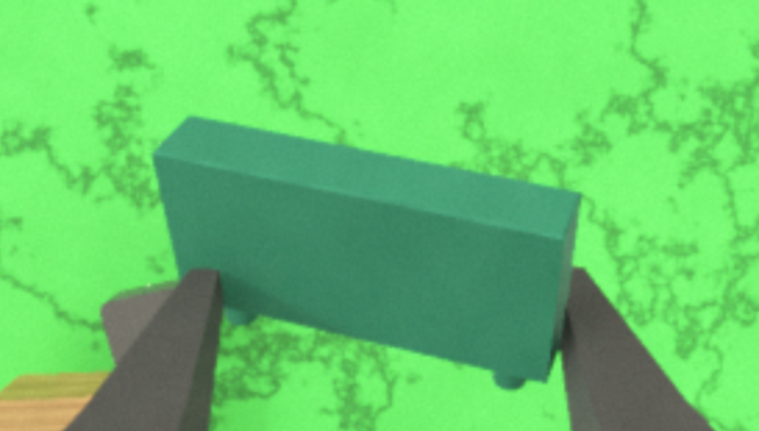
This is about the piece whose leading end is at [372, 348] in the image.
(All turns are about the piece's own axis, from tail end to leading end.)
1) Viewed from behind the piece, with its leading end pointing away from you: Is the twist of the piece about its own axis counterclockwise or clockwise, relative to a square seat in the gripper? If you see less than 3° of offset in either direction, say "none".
clockwise
